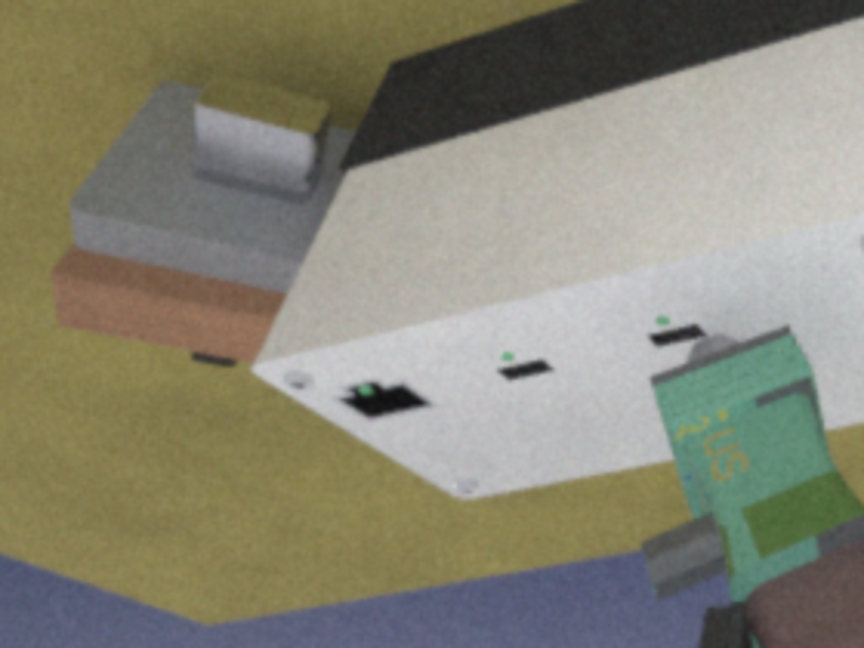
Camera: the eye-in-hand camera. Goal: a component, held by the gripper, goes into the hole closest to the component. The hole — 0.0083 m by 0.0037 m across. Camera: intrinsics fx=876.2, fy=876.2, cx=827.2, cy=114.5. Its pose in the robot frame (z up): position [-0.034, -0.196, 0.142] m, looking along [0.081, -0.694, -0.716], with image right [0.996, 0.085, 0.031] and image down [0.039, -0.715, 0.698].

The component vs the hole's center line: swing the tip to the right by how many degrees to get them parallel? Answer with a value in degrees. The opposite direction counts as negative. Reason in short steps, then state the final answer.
Tip at (707, 341)
30 mm back along its center line: (770, 489)
If it were straight, that would be at (691, 558)
The difference has a component of 70.3 px to the right
At about 8.35 px/mm, that's 70.3 / 8.35 = 8.4 mm
Its tail end leans asin(8.4 / 30) = 16° that way, so its tip points to the left
Final answer: 16
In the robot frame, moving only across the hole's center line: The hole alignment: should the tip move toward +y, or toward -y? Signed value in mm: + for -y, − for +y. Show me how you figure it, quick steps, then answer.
Move to the right ≈ -4.6 mm, along [1.00, -0.07, 0.00]
Move further from the camera ≈ 0.6 mm, along [-0.07, -1.00, 0.00]
y: -4.6 × -0.07 + 0.6 × -1.0 = -0.3 mm
Final answer: 0.3
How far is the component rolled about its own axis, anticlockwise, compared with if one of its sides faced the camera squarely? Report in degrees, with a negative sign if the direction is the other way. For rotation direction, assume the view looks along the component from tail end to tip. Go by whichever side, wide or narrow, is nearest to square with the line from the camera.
-7
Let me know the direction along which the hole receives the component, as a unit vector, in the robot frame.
[0.00, 0.00, -1.00]
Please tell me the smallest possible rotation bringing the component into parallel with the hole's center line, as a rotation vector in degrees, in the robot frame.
[22, -18, 0]
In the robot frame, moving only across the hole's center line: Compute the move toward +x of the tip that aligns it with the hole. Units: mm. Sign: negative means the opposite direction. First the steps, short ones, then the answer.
Move to the right ≈ -4.6 mm, along [1.00, -0.07, 0.00]
Move further from the camera ≈ 0.6 mm, along [-0.07, -1.00, 0.00]
x: -4.6 × 1.0 + 0.6 × -0.07 = -4.6 mm
Final answer: -4.6
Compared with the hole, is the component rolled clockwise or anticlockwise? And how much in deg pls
clockwise, 15 degrees
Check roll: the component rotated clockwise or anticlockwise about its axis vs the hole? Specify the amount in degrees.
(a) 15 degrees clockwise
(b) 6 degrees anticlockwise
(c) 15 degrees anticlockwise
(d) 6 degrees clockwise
a
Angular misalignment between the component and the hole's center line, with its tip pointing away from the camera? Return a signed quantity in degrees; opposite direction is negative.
24
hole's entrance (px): (677, 335)
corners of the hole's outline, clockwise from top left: (645, 335), (697, 323), (708, 336), (657, 347)
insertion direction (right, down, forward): [-0.03, -0.70, 0.72]
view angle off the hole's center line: 59 degrees
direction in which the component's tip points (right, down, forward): [-0.36, -0.35, 0.86]
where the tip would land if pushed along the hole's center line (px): (708, 335)
